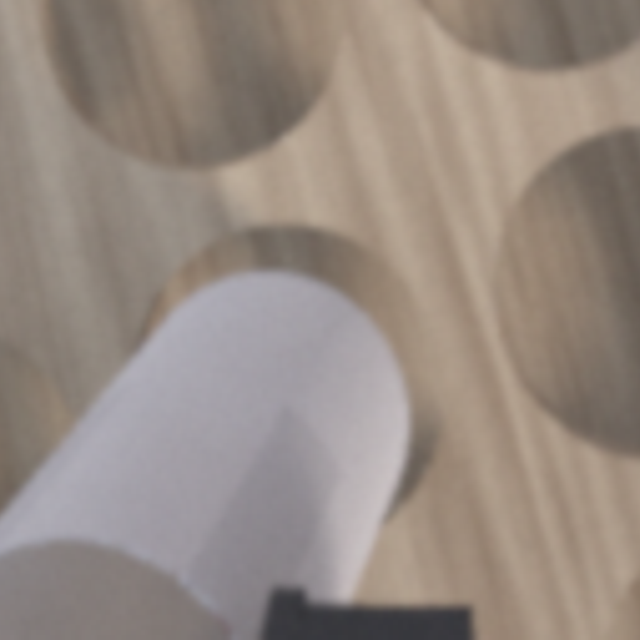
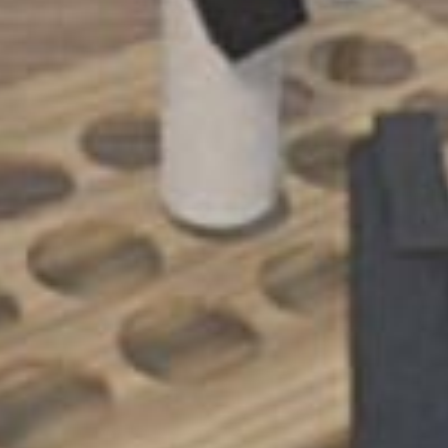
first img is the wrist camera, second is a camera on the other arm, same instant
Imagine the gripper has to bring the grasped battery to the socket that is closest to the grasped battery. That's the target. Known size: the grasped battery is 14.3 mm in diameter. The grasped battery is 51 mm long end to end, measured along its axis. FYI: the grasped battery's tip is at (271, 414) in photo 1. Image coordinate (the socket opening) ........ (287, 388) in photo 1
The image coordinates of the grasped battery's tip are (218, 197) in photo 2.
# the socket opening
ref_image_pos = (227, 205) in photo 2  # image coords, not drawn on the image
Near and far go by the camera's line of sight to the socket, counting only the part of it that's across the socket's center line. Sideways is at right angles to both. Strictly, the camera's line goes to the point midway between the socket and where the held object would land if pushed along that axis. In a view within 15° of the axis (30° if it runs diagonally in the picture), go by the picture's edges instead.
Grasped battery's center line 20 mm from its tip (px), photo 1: (161, 599)
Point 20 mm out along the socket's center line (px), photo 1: (183, 563)
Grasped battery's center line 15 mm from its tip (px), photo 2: (220, 93)
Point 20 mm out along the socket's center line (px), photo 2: (229, 66)
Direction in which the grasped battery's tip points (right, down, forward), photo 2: [-0.04, 0.88, 0.46]
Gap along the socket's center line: 1.2 mm
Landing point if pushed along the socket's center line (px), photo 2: (218, 204)
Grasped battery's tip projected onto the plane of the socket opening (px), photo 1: (276, 406)
